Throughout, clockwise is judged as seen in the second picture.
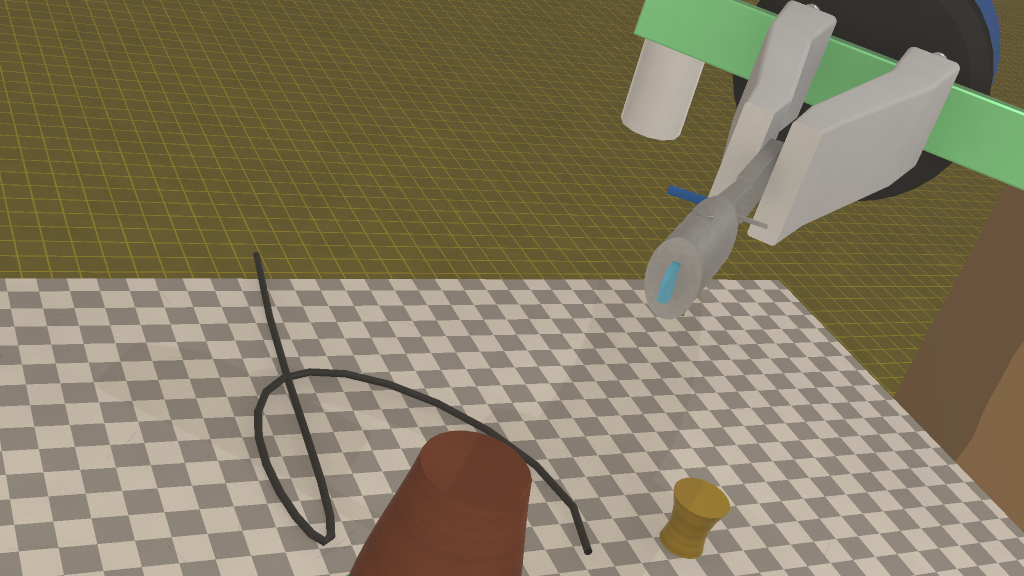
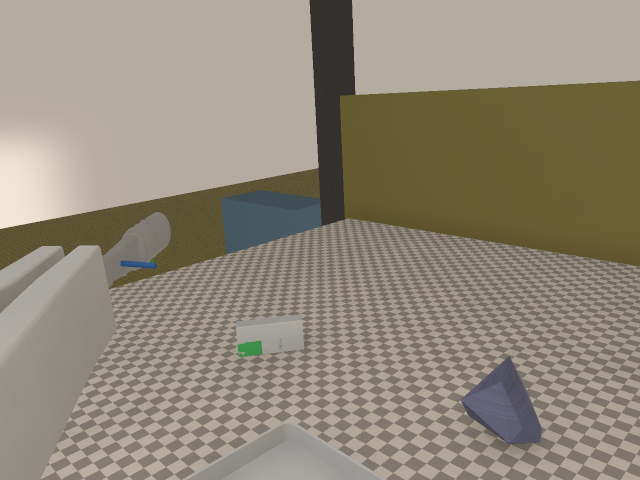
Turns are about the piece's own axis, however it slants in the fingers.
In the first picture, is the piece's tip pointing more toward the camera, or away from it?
Toward
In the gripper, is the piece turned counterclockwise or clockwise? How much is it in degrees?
Clockwise, 5°
